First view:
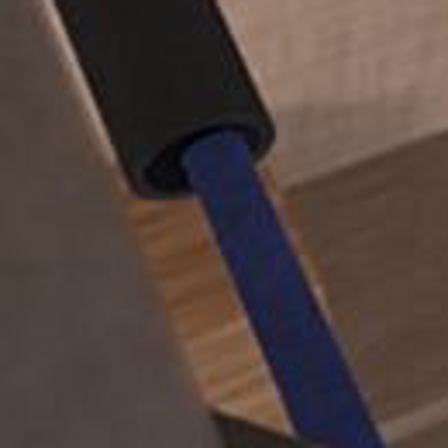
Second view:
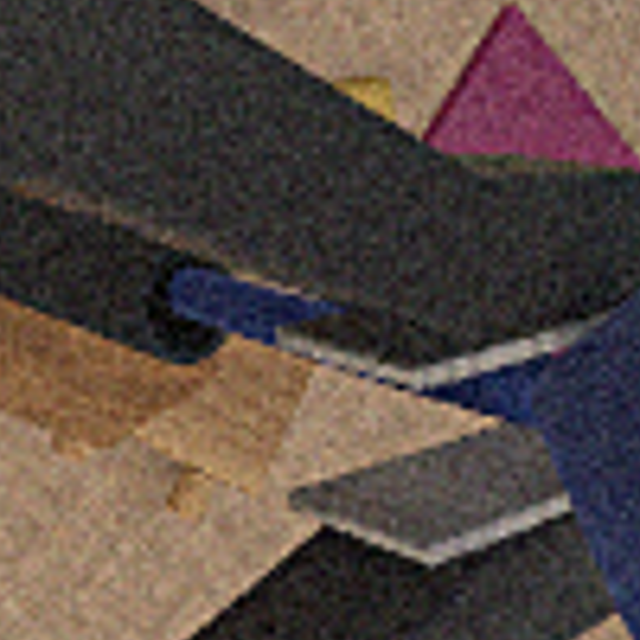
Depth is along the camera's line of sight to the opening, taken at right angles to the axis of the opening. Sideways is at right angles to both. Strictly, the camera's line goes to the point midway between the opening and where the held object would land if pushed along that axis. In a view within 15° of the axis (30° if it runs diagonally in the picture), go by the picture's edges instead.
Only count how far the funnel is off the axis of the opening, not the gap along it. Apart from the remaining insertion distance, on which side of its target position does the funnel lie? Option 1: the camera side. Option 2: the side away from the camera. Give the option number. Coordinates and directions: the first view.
1
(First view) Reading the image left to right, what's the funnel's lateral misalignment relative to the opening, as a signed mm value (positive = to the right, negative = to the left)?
+0.9 mm
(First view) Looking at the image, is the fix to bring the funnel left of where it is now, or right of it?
The fix is to bring it left.
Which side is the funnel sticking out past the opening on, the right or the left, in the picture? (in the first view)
right
